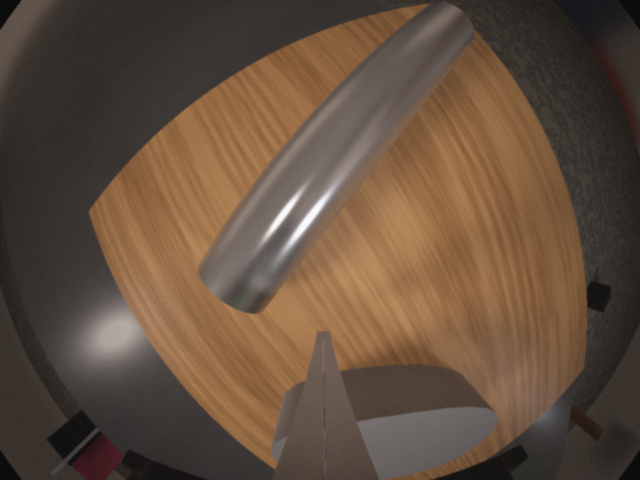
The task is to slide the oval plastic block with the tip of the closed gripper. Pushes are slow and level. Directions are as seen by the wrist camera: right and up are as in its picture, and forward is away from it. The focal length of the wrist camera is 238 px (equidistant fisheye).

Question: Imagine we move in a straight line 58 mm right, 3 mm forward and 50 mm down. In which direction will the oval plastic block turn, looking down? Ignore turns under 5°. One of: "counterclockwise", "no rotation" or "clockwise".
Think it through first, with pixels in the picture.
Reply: The push goes from [323, 335] to [422, 400].
In the picture, it goes mostly right.
The center of mass is at [390, 425].
The push's line passes above the center of mass.
Pushing right, above the center of mass, turns it clockwise.
Answer: clockwise

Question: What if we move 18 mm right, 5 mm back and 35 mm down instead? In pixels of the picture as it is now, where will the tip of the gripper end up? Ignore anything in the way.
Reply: [358, 398]

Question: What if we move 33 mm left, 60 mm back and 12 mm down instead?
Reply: [210, 441]

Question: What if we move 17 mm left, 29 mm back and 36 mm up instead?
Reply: [273, 265]

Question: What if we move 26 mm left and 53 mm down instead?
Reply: [275, 415]

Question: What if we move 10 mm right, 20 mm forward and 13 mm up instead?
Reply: [340, 299]

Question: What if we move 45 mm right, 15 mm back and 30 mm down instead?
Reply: [418, 396]
